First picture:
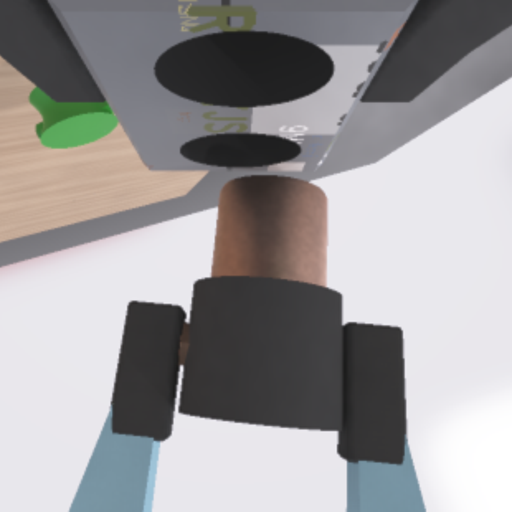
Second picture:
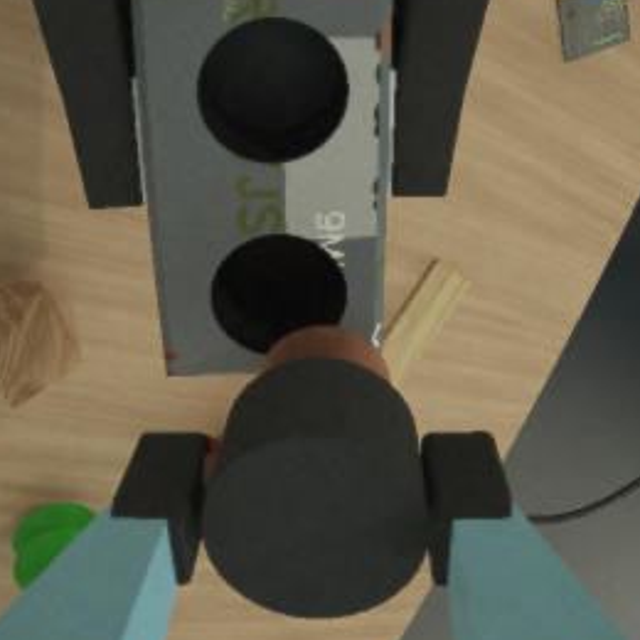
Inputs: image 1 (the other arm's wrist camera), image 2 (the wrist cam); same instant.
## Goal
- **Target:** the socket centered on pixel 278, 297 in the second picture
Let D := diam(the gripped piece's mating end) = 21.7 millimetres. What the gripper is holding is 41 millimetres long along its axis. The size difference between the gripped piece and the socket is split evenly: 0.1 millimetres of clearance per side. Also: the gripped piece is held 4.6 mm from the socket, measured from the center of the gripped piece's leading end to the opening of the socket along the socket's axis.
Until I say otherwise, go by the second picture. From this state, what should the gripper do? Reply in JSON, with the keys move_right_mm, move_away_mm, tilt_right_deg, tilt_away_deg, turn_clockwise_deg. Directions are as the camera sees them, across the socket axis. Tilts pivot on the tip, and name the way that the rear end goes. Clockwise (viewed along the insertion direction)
{"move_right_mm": -6.2, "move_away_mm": -14.3, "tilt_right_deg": 5, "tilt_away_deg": 7, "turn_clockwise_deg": 0}

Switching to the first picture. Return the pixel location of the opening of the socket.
(240,152)

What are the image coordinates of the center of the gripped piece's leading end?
(273,193)

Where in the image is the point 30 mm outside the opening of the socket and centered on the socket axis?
(241,329)

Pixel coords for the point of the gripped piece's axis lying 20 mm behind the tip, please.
(267,295)

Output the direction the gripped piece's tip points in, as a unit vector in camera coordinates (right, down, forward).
[0.09, -0.89, 0.44]

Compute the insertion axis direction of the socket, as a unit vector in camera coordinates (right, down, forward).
[0.00, -0.94, 0.33]

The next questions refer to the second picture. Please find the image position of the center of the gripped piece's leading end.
(324,384)

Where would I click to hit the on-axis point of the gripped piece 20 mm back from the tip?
(320,447)

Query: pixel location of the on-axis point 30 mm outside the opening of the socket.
(282,404)

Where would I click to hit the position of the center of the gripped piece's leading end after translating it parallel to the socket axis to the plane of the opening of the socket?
(322,369)

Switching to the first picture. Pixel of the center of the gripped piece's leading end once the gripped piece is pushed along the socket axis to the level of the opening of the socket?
(273,171)
